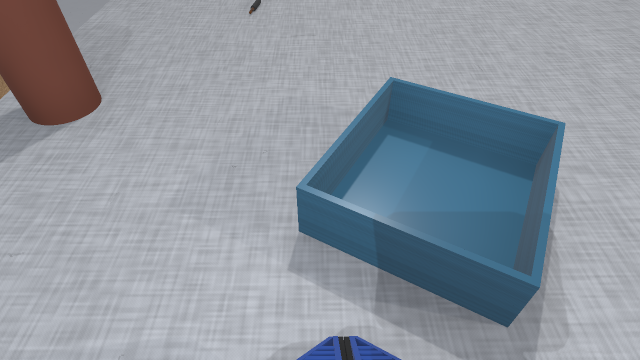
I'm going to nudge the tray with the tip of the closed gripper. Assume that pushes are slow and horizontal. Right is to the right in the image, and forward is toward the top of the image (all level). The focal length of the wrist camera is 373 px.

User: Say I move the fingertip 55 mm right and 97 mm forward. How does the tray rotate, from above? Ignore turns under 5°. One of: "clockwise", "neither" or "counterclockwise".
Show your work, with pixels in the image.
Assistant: The push goes from (343, 357) to (429, 184).
In the image, it goes mostly up.
The center of mass is at (434, 182). Projected to the push's height, it's at (439, 164).
The push's line passes through the center of mass.
Pushing up, through the center of mass, slides it with almost no turn.
Answer: neither

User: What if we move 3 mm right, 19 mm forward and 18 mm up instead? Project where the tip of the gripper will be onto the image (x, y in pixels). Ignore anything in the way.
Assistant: (351, 291)

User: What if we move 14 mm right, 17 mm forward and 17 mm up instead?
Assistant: (377, 296)
